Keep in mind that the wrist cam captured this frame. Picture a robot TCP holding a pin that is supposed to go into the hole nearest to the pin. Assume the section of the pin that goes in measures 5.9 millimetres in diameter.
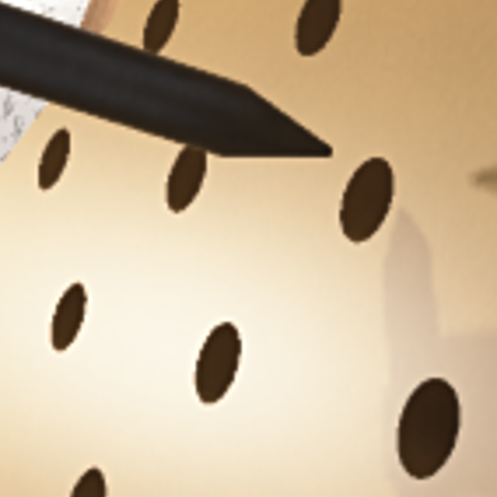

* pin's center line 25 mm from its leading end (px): (36, 55)
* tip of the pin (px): (330, 152)
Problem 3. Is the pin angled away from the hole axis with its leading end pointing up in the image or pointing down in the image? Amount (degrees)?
up, 1°
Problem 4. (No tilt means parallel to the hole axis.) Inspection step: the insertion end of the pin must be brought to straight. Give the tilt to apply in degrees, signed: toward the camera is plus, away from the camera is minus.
-6°
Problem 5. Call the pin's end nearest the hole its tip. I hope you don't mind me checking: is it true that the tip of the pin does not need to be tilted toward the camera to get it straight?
Yes
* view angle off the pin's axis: 64°
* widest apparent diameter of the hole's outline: 89 px
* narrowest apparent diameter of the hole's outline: 48 px
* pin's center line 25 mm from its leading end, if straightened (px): (50, 52)
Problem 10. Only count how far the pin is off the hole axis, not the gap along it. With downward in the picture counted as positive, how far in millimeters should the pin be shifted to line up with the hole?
+2.6 mm
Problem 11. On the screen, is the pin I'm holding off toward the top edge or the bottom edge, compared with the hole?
top
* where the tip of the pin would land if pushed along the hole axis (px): (392, 175)
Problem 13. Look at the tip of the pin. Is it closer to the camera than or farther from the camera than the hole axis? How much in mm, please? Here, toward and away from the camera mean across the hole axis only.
closer, 2.5 mm
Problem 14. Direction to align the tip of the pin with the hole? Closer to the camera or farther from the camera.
farther
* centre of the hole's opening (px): (366, 199)
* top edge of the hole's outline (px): (381, 157)
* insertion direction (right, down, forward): [0.77, 0.34, 0.54]
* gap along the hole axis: 6.3 mm
